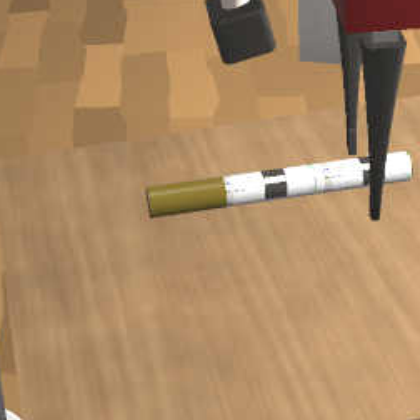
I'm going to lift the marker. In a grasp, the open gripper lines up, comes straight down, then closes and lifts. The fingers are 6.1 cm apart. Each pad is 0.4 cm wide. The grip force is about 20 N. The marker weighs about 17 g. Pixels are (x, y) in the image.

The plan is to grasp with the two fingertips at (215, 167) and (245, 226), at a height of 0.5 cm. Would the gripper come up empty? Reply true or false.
false
